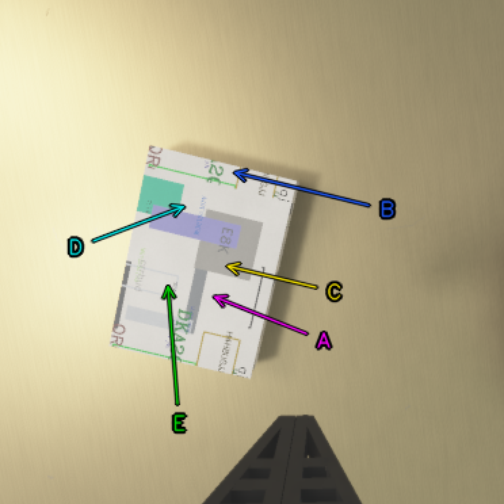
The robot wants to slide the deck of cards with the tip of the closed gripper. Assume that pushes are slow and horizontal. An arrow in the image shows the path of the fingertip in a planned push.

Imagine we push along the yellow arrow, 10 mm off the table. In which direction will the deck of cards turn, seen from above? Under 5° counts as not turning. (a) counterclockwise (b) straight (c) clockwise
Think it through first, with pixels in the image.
The push goes from (316, 287) to (227, 266).
In the image, it goes mostly left.
The center of mass is at (206, 261).
The push's line passes through the center of mass.
Pushing left, through the center of mass, slides it with almost no turn.
Answer: b
